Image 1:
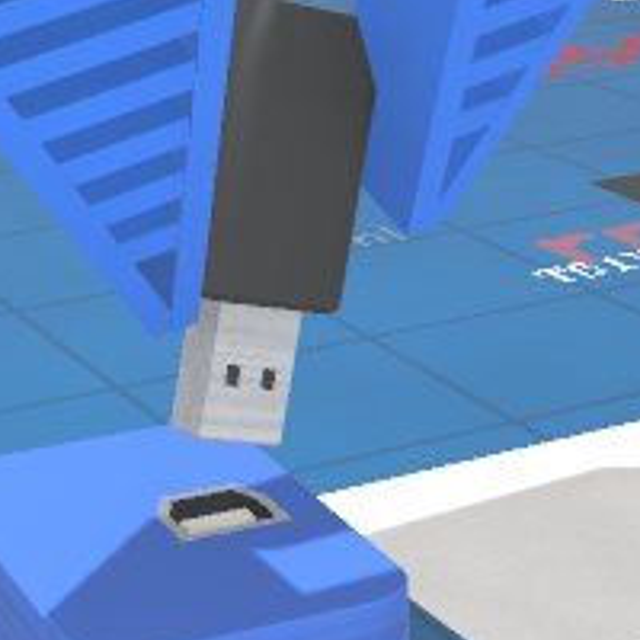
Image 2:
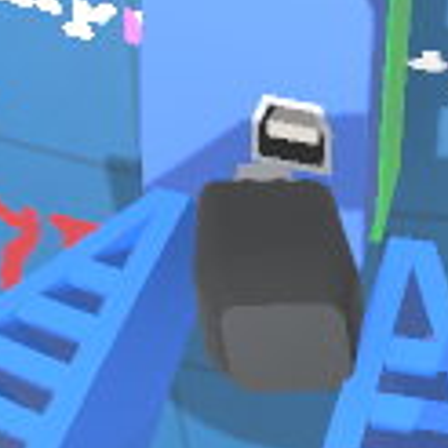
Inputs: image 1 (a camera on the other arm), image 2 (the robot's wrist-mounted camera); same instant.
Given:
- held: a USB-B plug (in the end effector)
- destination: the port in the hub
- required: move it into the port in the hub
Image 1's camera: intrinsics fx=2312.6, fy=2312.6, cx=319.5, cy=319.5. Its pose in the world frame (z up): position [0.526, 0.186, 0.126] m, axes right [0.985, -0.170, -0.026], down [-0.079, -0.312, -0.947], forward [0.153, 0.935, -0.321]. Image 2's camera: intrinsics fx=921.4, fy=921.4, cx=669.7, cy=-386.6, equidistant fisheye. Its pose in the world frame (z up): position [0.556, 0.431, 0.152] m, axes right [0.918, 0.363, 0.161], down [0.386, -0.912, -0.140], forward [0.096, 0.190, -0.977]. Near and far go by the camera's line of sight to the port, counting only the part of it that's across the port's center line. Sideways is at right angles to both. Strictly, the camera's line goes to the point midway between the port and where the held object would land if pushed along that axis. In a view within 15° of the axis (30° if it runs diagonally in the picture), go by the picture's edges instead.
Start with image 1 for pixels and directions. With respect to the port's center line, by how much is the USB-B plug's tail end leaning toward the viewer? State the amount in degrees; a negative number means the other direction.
-13

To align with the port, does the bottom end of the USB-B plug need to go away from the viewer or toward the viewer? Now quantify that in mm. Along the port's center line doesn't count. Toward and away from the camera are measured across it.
away, 4 mm

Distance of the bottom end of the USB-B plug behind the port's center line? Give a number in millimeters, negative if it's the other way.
-4

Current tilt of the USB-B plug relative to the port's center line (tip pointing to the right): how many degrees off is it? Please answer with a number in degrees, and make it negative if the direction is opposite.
-12

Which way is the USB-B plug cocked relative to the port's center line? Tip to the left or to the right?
left

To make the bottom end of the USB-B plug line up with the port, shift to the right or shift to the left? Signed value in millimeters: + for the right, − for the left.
0

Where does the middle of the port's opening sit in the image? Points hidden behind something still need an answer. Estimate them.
[216, 510]

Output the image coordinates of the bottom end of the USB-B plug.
[218, 434]

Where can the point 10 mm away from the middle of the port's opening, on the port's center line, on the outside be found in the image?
[212, 405]

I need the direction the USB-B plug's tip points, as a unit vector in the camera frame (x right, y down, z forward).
[-0.17, 0.98, 0.08]

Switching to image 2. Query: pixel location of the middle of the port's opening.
[291, 134]

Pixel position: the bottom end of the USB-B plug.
[265, 192]

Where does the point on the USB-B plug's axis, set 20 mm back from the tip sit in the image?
[274, 263]

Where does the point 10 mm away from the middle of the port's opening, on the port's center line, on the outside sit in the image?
[272, 168]

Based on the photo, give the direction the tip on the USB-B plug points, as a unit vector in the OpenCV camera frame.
[-0.44, 0.23, 0.87]

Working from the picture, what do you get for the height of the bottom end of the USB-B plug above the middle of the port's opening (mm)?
9 mm

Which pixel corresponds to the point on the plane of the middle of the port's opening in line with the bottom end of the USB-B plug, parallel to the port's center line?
[282, 161]

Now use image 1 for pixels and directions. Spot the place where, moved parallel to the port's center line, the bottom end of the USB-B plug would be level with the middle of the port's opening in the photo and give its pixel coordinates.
[222, 529]
